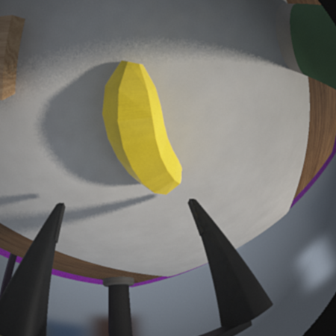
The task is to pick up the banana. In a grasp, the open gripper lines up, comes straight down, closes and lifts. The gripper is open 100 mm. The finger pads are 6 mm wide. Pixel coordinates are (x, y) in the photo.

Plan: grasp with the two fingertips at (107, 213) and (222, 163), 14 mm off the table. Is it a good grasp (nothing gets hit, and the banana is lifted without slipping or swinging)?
No
